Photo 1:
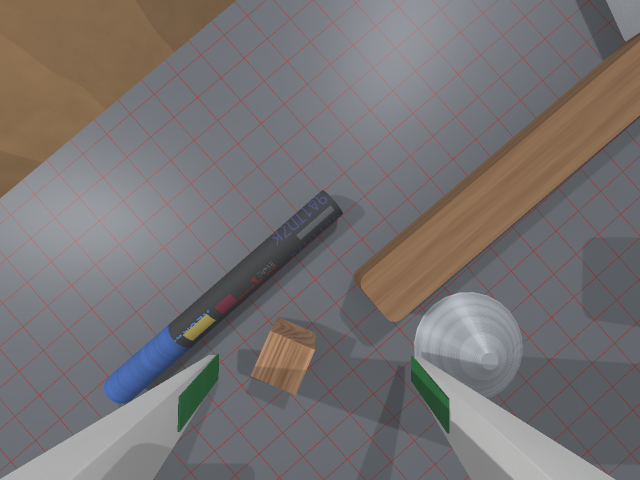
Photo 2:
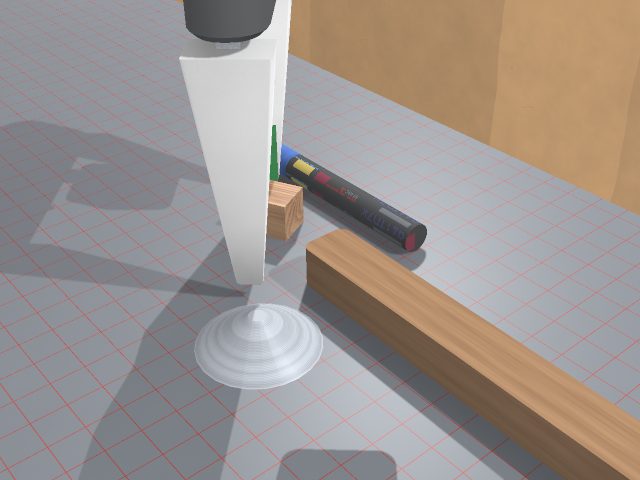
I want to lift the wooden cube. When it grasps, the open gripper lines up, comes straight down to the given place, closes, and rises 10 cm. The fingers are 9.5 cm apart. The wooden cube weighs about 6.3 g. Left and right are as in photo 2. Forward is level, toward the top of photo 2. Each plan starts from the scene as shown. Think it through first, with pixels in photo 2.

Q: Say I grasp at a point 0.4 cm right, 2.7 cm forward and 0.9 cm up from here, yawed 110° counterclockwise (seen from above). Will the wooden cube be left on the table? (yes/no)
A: Open fingertips: (183, 200) and (350, 171)
Their height above the table: 1.9 cm
Way in: clear.
The fingers overlap it by 0.3 cm from their tips.
They meet a corner or a slope.
That's too steep for friction to hold.
Answer: yes

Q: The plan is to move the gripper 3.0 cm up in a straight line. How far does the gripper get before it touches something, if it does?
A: Path of the gripper's tip: (260, 226) to (256, 177)
Height above the table: 1.0 cm to 4.0 cm
Nothing is in the way.
Answer: All the way

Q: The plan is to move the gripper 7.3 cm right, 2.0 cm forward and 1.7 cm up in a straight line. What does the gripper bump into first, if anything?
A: Path of the gripper's tip: (260, 226) to (395, 178)
Height above the table: 1.0 cm to 2.6 cm
After 1.3 cm, a finger hits the marker at (298, 169).
Answer: The marker

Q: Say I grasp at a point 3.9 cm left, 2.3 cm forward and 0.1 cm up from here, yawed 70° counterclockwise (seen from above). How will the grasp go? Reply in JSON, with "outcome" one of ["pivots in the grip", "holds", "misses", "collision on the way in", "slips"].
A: Open fingertips: (119, 187) and (270, 219)
Their height above the table: 1.0 cm
Way in: a finger hits the wooden cube at (274, 196).
Answer: {"outcome": "collision on the way in"}

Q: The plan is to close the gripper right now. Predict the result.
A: Open fingertips: (250, 280) and (267, 181)
Their height above the table: 1.0 cm
Way in: clear.
The fingers overlap it by 1.2 cm from their tips.
Width at the pads: 2.2 cm
Once gripped, the pads press on it head-on.
Weight: about 6.3 g
Center of mass: (276, 209), 0.8 cm horizontally from the middle of where it's gripped
The pads can hold that.
Answer: It's held firmly, and lifts cleanly.

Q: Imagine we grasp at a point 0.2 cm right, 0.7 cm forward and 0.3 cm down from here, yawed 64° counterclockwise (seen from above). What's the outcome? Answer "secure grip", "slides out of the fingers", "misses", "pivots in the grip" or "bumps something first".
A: Open fingertips: (192, 202) and (343, 246)
Their height above the table: 0.7 cm
Way in: a finger hits the hammer at (342, 229).
Answer: bumps something first
